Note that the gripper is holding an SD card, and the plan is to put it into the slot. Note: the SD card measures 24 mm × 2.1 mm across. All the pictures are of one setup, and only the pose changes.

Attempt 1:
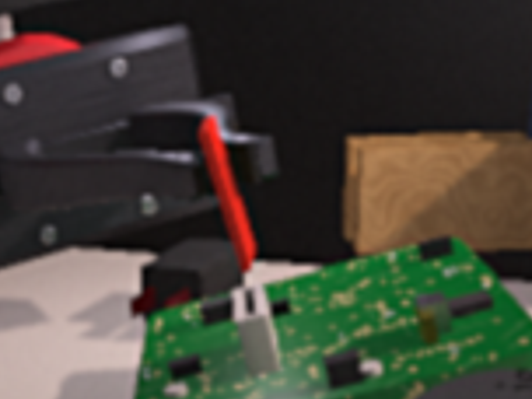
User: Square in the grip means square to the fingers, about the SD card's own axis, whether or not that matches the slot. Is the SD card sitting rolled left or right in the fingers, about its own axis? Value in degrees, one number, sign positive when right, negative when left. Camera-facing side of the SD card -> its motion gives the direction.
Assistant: -29
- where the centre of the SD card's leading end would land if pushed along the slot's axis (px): (257, 296)

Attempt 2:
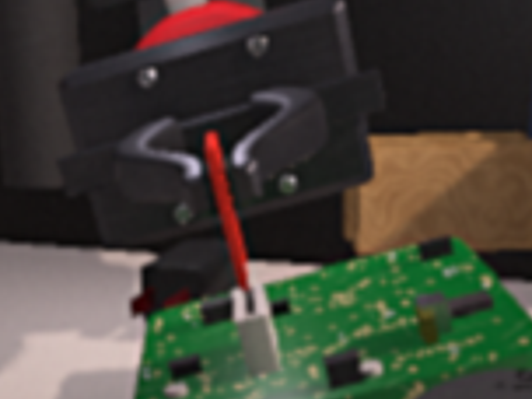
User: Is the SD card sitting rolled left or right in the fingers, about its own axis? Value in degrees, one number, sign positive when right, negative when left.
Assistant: 0
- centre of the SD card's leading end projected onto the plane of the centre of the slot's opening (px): (249, 301)

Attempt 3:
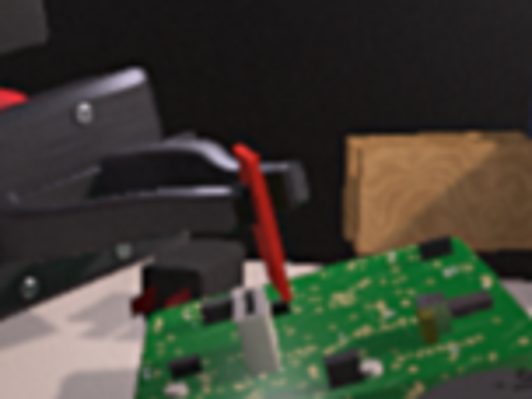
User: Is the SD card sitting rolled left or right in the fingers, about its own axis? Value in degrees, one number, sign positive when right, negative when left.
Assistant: -28
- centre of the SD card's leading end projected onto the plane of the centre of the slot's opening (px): (281, 296)

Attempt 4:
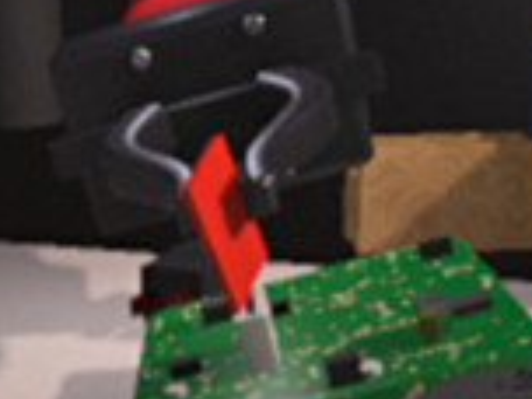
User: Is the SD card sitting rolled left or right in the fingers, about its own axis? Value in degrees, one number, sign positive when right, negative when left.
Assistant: -22
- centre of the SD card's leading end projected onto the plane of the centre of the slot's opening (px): (254, 302)

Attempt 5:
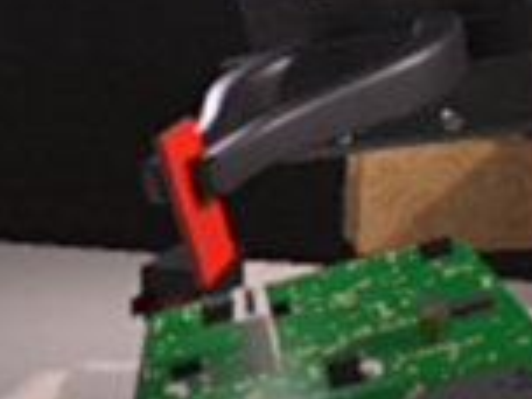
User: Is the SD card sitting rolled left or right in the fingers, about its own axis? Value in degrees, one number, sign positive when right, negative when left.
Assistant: 18
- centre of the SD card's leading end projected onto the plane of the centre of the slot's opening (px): (228, 318)
